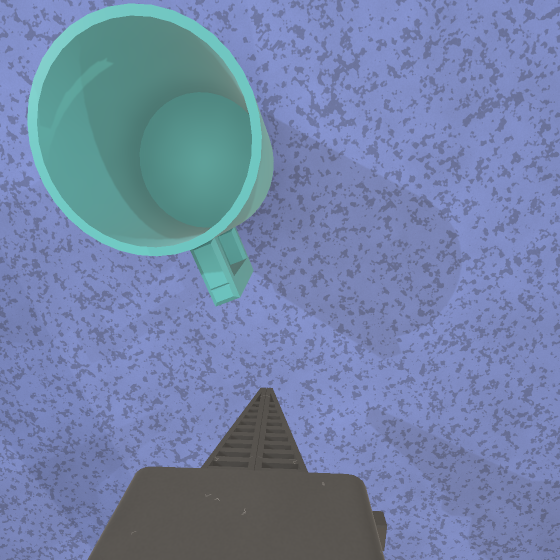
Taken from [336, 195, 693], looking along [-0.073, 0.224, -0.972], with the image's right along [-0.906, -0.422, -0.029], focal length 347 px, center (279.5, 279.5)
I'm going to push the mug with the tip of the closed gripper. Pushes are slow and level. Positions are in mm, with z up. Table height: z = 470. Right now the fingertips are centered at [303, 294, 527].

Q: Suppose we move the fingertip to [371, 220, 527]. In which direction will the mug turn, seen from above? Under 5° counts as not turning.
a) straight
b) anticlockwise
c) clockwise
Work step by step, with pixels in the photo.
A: The push goes from [266, 396] to [199, 213].
In the photo, it goes mostly up.
The center of mass is at [191, 167]. Projected to the push's height, it's at [180, 164].
The push's line passes through the center of mass.
Pushing up, through the center of mass, slides it with almost no turn.
Answer: a

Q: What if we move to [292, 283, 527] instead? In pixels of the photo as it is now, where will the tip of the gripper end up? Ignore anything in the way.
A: [292, 387]
